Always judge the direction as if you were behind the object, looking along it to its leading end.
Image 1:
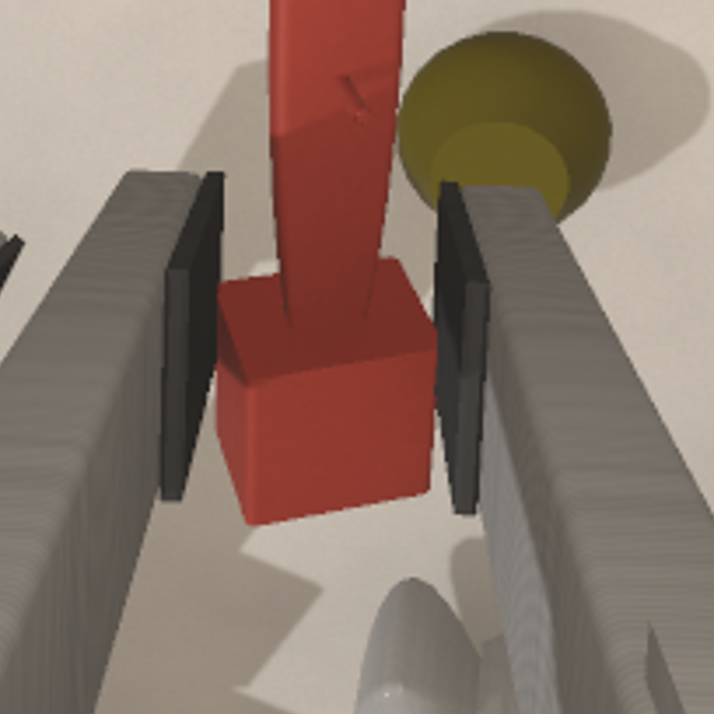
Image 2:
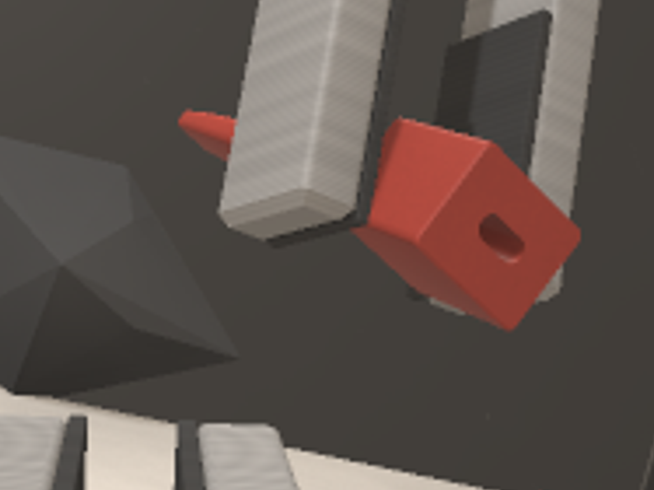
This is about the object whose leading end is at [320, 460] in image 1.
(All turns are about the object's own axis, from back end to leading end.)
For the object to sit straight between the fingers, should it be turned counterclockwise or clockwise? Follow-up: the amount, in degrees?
Clockwise, 18°
